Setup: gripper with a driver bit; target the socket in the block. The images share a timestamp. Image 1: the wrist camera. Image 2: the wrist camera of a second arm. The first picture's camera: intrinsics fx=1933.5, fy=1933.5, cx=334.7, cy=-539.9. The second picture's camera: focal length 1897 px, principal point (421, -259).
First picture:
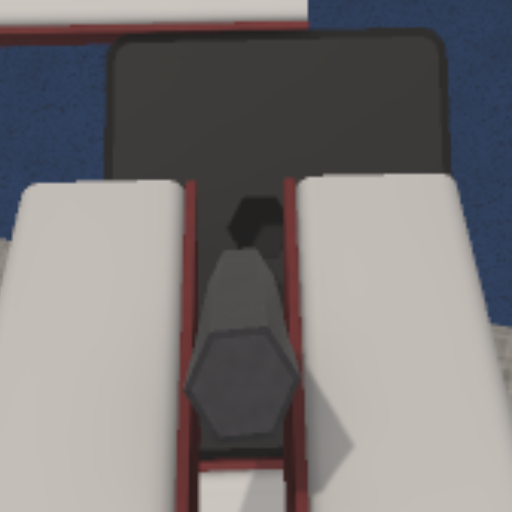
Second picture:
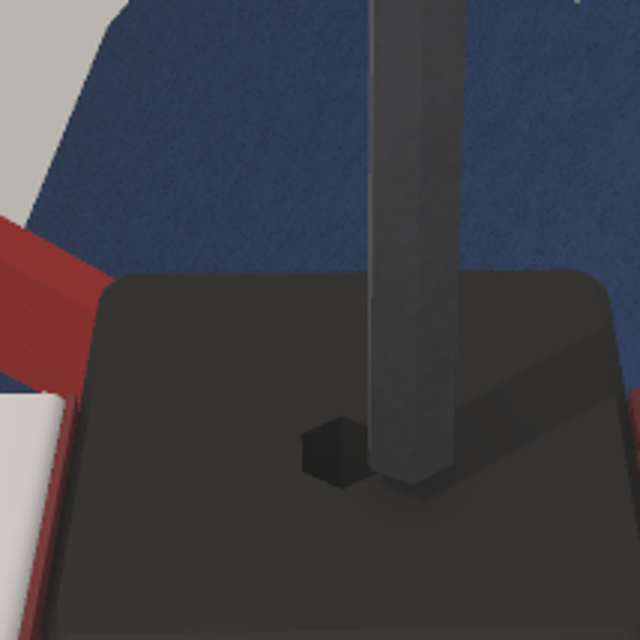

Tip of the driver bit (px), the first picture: (241, 279)
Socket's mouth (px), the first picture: (260, 228)
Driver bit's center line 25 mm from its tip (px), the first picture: (241, 301)
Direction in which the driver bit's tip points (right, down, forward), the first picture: [-0.05, 0.34, 0.94]
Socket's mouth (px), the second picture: (342, 451)
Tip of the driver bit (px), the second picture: (409, 452)
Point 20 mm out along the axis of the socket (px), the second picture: (342, 181)
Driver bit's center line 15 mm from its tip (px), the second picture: (412, 250)
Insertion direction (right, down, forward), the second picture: [-0.02, 0.91, 0.42]
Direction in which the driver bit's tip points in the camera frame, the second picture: [-0.02, 0.91, 0.42]
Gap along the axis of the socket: 1.5 mm
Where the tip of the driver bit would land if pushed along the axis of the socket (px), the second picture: (408, 471)
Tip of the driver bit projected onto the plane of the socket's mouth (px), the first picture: (241, 278)
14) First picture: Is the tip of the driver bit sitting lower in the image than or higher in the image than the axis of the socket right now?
Lower
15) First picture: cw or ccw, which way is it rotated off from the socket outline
ccw
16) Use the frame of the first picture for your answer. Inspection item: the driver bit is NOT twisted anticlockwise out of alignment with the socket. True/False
False
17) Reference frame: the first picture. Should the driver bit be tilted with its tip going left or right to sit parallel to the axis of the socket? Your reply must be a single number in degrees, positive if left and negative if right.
0
